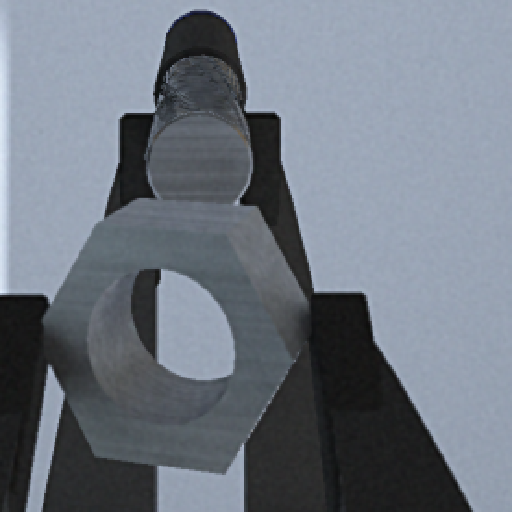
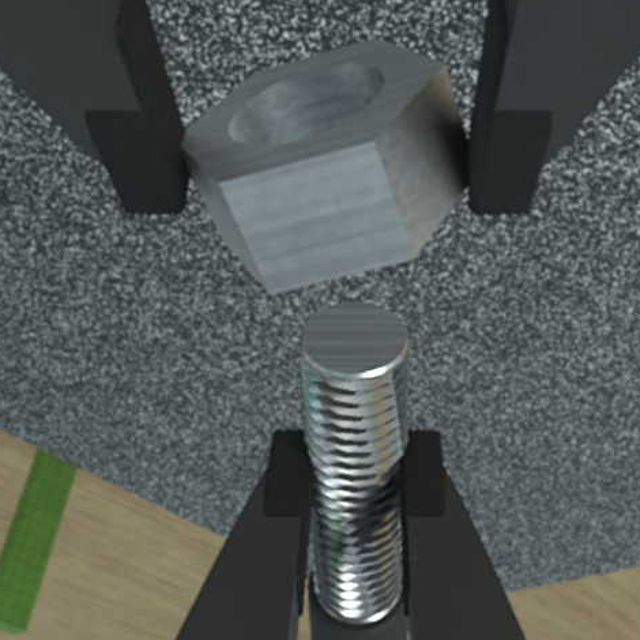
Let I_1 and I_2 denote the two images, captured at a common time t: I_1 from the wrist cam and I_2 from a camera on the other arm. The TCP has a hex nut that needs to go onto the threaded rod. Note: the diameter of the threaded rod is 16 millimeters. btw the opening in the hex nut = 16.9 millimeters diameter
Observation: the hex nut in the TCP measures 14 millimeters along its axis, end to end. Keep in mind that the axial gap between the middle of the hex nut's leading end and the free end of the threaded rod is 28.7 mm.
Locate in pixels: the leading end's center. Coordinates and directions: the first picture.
(197, 309)

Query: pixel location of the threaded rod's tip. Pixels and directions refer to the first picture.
(199, 165)

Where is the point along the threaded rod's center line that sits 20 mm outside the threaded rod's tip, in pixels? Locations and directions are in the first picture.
(198, 202)

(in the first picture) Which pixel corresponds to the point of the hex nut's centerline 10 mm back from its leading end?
(170, 336)

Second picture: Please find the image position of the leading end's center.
(347, 209)

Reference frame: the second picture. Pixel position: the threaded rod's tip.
(354, 335)

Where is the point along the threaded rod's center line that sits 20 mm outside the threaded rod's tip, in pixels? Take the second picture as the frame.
(352, 218)

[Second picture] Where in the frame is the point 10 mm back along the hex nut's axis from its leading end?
(317, 131)

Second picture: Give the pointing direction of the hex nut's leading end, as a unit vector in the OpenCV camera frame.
[0.29, 0.82, 0.48]

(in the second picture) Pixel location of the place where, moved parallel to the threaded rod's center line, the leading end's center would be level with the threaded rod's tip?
(350, 392)

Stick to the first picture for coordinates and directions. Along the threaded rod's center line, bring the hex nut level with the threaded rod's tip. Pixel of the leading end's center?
(198, 237)

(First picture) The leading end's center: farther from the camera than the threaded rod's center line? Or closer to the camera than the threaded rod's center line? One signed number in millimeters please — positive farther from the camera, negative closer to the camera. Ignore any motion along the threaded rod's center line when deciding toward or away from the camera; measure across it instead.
10.5

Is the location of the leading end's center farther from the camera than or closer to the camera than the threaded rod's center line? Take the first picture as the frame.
Farther

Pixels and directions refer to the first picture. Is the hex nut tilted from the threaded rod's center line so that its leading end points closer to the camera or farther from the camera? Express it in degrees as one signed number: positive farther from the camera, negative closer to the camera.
2.4

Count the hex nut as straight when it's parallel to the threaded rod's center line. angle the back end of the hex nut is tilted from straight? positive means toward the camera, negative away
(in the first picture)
+2.4°

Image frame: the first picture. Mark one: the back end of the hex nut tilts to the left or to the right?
left

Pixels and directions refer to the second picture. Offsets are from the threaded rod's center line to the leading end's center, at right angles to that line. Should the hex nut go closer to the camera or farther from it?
Farther

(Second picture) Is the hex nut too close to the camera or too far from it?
Too close
